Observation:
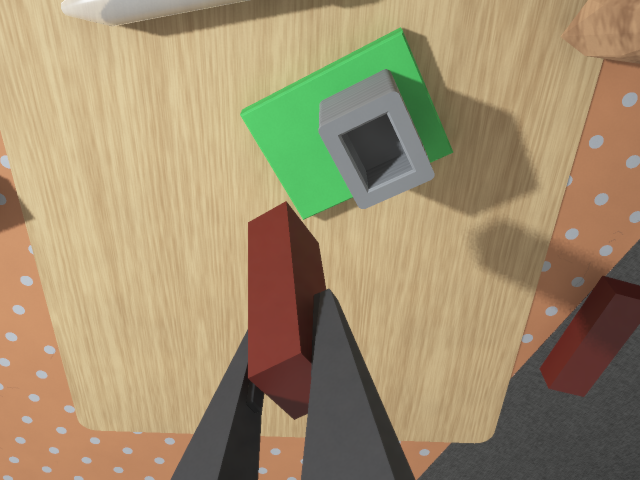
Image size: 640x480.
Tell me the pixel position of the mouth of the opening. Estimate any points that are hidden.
[377, 153]

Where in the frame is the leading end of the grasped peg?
[284, 232]

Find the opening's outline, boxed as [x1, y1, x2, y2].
[341, 114, 413, 190]

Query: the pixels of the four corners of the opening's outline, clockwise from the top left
[341, 136], [387, 114], [413, 170], [369, 190]

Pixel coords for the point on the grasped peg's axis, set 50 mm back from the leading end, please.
[292, 331]

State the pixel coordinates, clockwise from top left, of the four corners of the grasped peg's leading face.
[248, 222], [286, 200], [318, 243], [282, 262]

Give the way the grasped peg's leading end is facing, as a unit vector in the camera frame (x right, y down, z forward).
[-0.10, -0.60, 0.79]

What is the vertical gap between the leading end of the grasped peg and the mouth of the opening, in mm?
29 mm

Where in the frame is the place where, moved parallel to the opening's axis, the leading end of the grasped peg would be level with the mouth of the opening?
[288, 196]

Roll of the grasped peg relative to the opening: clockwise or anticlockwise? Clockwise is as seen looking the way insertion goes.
anticlockwise

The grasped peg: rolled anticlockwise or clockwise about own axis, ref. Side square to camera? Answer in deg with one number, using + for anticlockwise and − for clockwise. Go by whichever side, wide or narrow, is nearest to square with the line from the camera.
+29

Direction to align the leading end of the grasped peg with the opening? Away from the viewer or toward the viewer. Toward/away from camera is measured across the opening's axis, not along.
toward

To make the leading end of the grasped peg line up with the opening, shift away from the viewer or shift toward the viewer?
toward

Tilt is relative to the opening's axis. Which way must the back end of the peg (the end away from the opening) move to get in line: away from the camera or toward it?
Toward it

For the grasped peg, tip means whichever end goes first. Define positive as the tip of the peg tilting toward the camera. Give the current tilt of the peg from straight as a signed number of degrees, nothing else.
6

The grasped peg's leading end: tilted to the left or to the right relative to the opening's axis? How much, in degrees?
left, 6°

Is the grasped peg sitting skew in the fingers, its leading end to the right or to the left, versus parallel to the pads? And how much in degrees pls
left, 3°
